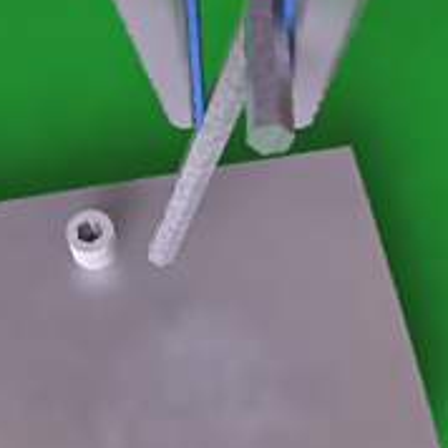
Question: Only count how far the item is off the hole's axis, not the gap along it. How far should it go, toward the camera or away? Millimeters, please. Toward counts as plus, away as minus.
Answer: -11.5 mm
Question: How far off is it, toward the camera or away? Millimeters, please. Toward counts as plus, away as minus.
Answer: +11.5 mm
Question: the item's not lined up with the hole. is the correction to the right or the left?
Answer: to the left
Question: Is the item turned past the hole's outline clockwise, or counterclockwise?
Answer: clockwise
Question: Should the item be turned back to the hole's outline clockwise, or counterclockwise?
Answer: counterclockwise
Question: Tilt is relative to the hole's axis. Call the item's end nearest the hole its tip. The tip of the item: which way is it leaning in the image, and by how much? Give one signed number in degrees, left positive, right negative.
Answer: 18°
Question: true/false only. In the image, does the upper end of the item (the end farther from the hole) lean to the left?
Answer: false
